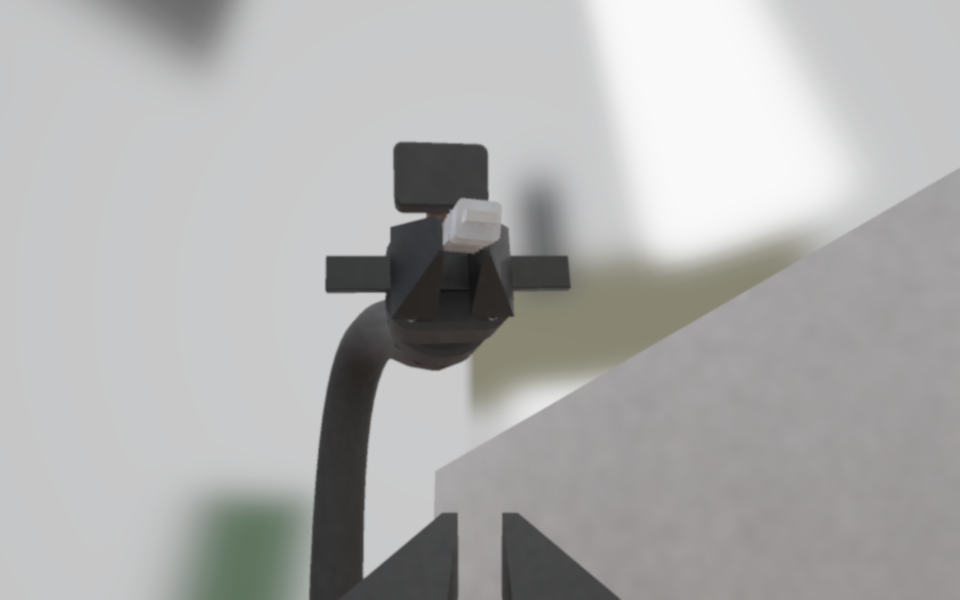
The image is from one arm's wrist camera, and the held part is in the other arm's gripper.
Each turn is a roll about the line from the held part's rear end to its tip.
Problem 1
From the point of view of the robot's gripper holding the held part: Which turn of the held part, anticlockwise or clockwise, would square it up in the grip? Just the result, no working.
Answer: Clockwise
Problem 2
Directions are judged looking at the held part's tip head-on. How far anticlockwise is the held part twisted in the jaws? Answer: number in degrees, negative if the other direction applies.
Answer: -5
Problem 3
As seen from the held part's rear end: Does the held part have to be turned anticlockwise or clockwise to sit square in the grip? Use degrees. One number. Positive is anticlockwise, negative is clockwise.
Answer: -5
